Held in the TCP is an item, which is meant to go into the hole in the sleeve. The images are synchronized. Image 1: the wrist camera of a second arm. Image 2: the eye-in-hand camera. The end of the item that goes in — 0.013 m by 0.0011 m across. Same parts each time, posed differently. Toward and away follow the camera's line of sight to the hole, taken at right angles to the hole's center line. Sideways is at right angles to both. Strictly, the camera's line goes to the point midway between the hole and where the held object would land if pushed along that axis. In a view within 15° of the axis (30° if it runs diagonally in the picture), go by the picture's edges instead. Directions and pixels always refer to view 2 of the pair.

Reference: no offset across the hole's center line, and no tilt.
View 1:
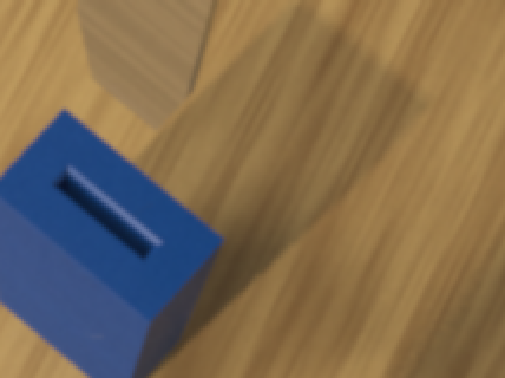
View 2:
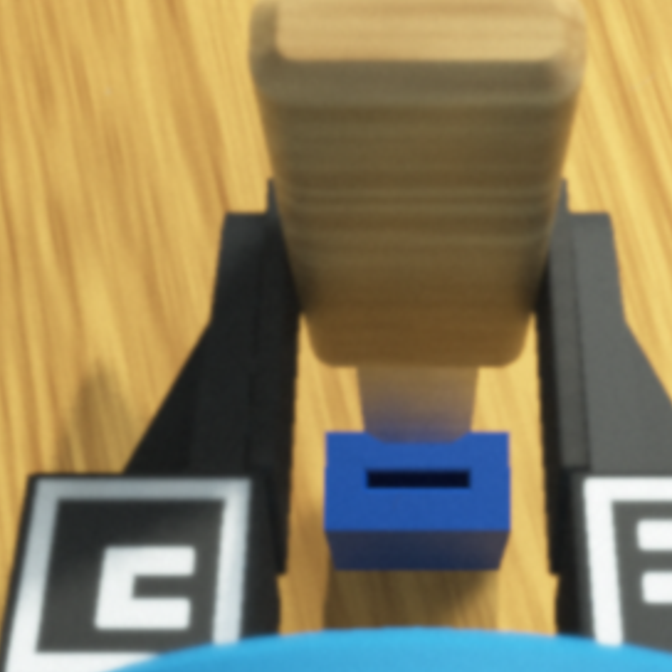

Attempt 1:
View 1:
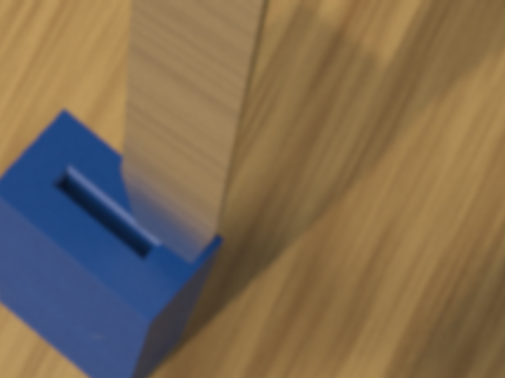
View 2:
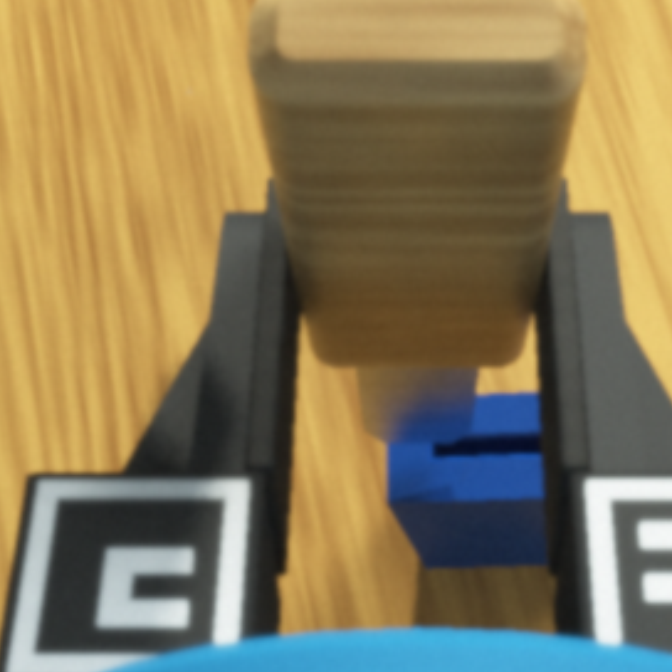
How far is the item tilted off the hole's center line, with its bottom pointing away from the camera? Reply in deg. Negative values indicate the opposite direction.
7
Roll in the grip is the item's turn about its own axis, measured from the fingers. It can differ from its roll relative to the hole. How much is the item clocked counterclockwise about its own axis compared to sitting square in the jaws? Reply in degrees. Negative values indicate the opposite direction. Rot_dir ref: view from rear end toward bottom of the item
0
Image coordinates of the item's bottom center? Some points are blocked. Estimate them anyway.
(417, 441)
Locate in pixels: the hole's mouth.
(487, 445)
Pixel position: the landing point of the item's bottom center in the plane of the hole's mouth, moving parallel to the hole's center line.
(421, 450)
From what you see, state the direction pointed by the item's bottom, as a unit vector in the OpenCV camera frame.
[0.00, 0.32, 0.95]
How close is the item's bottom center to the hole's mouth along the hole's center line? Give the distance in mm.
3.6 mm

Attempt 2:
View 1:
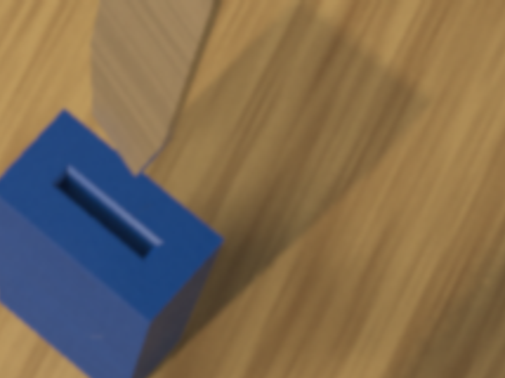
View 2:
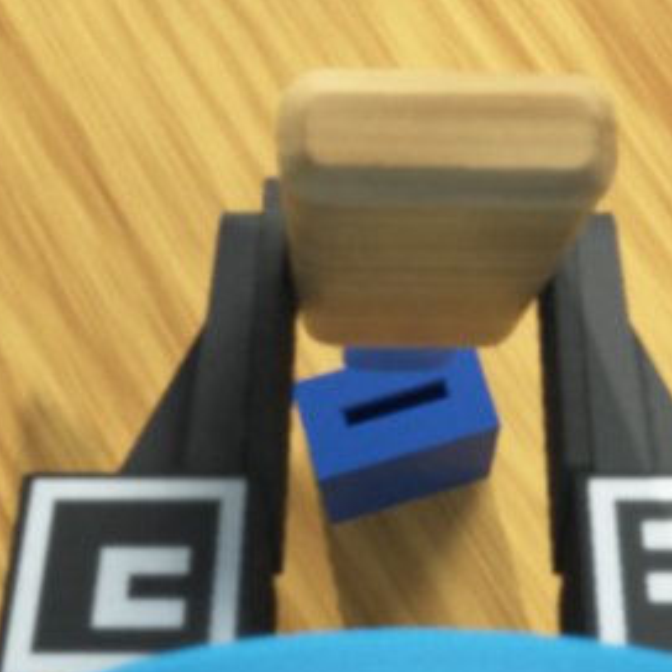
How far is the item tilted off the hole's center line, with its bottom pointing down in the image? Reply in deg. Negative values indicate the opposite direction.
-8
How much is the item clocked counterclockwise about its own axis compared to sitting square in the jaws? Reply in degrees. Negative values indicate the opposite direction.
0
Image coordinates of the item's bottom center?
(393, 369)
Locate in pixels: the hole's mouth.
(395, 404)
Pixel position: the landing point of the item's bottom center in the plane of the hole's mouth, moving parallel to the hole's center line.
(394, 400)
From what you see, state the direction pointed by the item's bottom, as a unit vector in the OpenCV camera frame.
[-0.05, 0.18, 0.98]
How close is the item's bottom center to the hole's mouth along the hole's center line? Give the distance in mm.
16.1 mm

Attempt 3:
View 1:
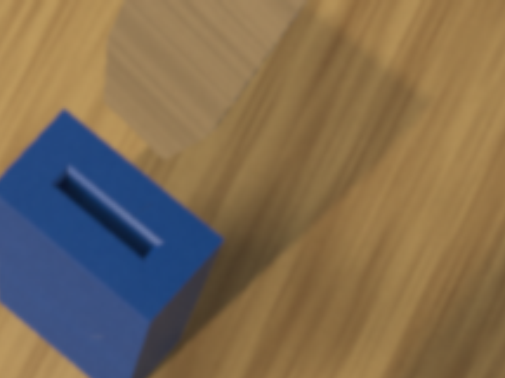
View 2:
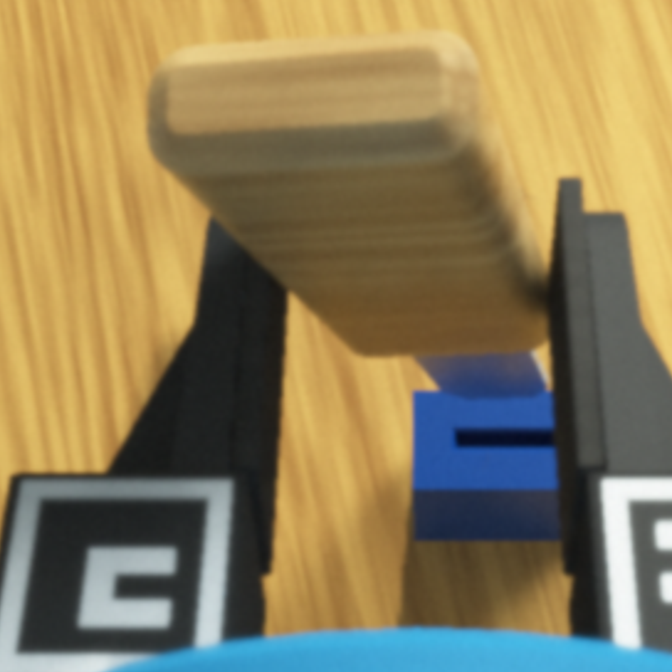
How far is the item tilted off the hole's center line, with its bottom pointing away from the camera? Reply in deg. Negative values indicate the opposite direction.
8
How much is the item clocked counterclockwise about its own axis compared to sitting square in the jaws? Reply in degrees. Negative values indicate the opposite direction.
1
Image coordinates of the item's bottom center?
(501, 396)
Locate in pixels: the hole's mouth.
(507, 439)
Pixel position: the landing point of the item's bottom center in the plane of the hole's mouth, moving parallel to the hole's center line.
(494, 438)
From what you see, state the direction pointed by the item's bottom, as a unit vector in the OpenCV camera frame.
[0.16, 0.23, 0.96]
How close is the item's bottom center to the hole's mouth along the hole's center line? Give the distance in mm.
20.4 mm

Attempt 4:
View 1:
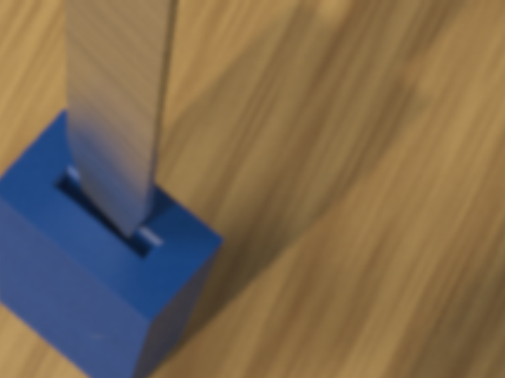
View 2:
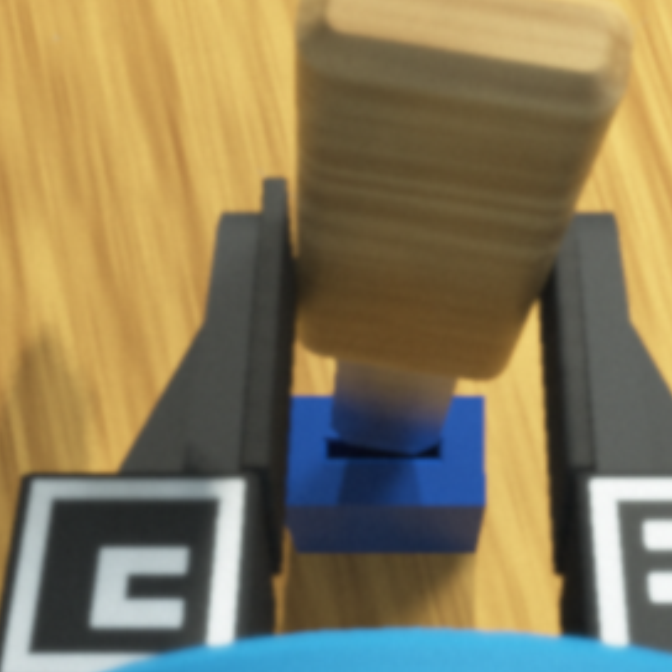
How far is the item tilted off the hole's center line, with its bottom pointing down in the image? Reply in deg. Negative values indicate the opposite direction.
0
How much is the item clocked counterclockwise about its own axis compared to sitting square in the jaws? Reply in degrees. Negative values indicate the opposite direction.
-8
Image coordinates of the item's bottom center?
(381, 446)
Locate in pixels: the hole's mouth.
(382, 449)
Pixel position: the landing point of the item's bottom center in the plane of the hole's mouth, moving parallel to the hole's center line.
(381, 448)
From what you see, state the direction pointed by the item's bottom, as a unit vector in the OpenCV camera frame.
[-0.07, 0.33, 0.94]
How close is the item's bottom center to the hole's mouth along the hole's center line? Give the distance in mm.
0.8 mm
